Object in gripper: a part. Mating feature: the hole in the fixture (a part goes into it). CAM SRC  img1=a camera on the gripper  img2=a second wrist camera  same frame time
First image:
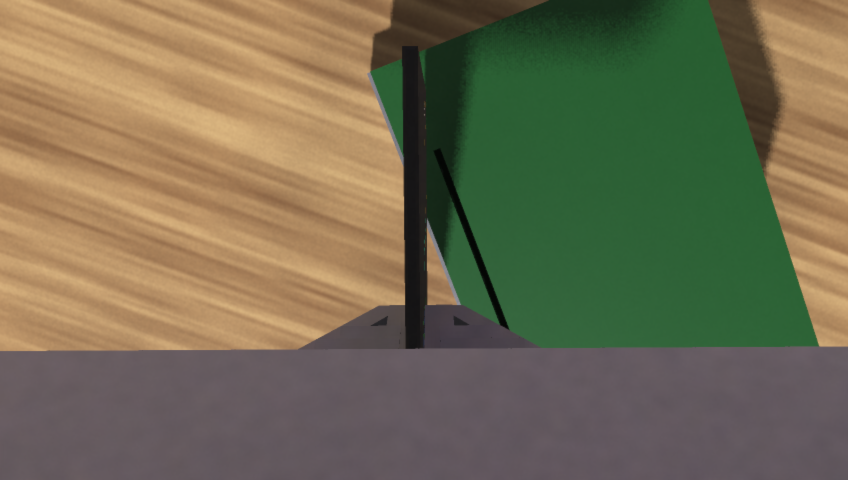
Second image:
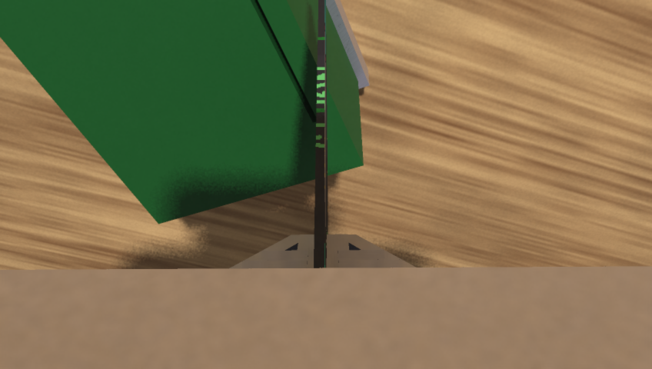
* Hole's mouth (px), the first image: [492, 294]
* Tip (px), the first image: [424, 253]
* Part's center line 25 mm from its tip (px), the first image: [423, 285]
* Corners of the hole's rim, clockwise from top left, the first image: [435, 156], [442, 153], [545, 424], [539, 427]
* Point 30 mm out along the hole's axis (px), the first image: [508, 342]
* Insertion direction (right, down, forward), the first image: [0.01, -0.16, 0.99]
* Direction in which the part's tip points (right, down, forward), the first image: [0.01, -0.16, 0.99]
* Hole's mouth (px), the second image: [263, 18]
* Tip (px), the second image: [324, 68]
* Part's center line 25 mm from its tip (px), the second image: [324, 150]
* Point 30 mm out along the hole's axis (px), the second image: [249, 111]
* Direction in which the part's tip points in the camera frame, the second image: [0.00, -0.69, 0.73]
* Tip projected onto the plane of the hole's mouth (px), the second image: [324, 54]
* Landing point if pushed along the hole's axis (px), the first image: [424, 248]
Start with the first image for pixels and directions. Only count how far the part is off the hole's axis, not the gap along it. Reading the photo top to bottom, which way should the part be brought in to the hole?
Toward the bottom
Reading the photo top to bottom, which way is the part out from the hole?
Toward the top
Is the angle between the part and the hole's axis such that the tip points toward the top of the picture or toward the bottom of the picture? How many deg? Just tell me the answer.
0°
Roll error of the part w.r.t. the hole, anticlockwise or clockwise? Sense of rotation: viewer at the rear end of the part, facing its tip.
Clockwise
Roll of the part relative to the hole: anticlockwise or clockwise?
Clockwise
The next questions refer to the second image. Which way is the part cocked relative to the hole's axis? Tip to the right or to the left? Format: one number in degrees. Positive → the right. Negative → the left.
0
